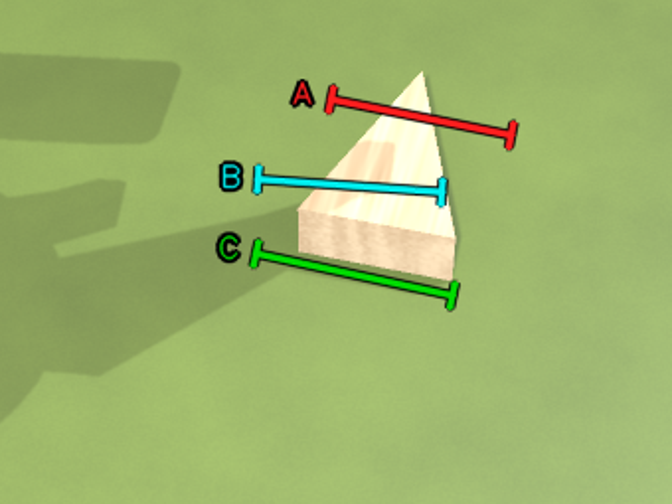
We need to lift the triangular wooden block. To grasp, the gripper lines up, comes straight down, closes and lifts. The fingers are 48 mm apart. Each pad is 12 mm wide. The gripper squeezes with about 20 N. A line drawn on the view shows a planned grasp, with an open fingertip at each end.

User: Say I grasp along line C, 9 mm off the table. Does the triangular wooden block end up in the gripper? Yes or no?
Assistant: No
